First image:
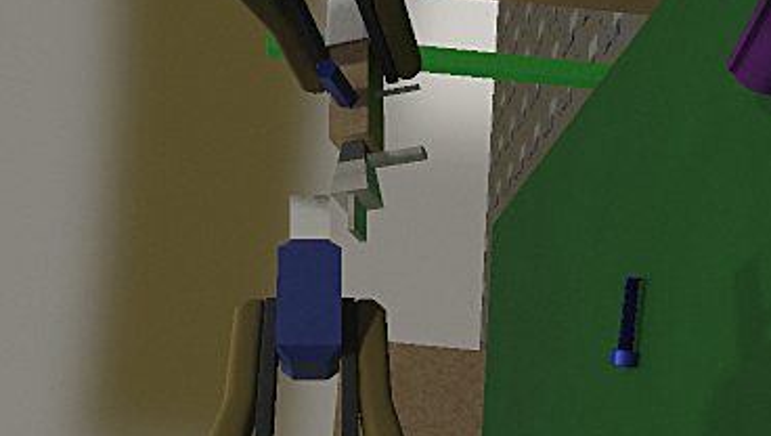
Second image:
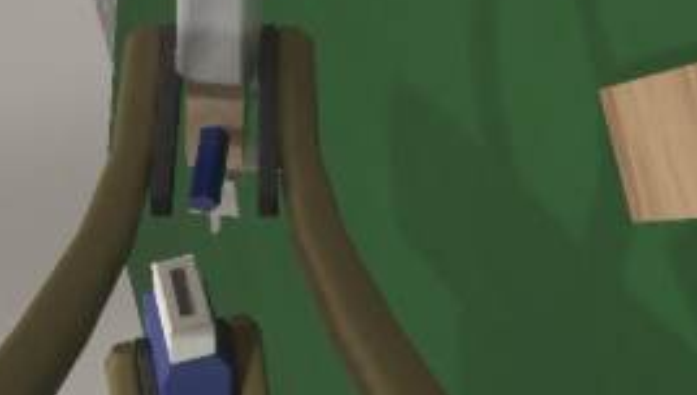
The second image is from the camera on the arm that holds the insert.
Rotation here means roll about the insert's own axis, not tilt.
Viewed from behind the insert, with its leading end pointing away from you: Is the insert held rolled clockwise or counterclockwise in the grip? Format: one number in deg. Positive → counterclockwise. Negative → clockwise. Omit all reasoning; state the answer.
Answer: -5
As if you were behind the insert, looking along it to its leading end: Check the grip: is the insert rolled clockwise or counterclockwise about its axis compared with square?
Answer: Clockwise
